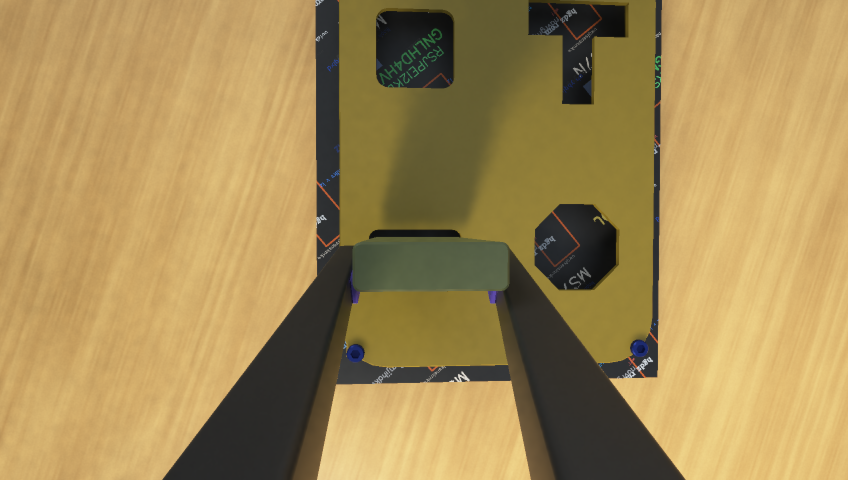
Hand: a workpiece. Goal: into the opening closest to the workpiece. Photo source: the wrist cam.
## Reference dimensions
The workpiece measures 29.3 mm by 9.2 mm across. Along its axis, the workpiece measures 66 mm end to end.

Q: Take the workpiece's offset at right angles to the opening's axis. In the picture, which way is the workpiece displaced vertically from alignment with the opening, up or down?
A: Down
